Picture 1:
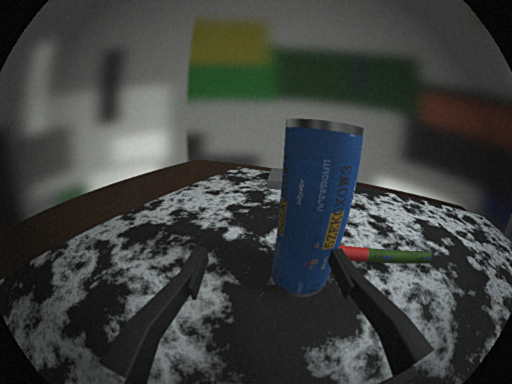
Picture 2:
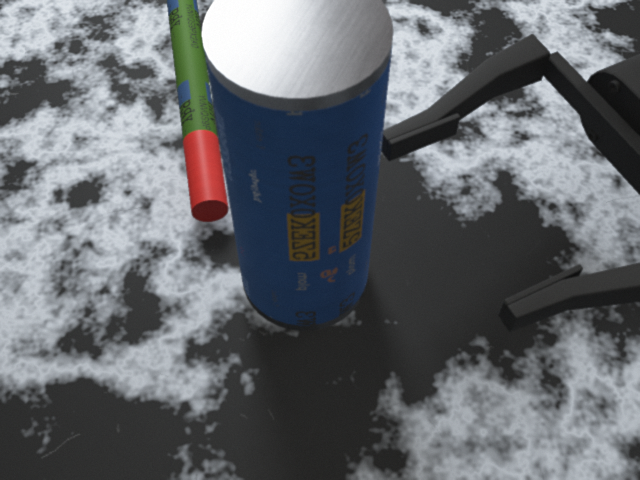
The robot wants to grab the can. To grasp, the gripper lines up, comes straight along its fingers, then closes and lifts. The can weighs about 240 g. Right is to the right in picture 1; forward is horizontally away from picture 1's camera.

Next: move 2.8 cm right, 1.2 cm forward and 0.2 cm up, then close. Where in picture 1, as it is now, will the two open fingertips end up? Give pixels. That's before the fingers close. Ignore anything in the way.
(255, 241) and (358, 239)

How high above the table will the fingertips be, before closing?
6.0 cm

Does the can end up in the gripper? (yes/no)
no

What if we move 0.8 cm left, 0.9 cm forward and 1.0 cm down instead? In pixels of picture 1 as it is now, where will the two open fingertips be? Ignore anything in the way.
(201, 255) and (310, 258)

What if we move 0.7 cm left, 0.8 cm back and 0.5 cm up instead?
(191, 255) and (324, 258)
